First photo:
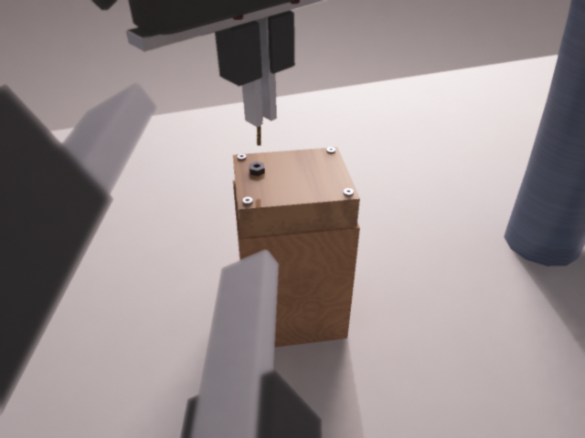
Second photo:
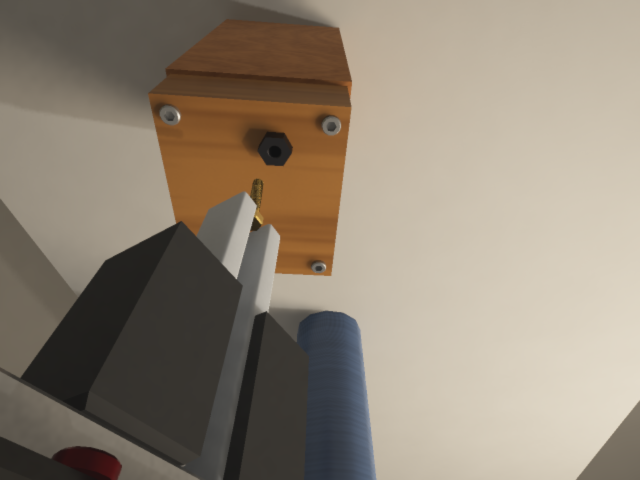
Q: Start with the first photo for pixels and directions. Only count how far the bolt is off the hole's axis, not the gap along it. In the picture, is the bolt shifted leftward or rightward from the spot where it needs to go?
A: It's shifted rightward.
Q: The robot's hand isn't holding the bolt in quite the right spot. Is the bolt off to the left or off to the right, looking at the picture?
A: It's off to the right.
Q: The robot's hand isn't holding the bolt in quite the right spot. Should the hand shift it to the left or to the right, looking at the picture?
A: It should shift it to the left.
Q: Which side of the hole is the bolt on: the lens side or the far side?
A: the lens side
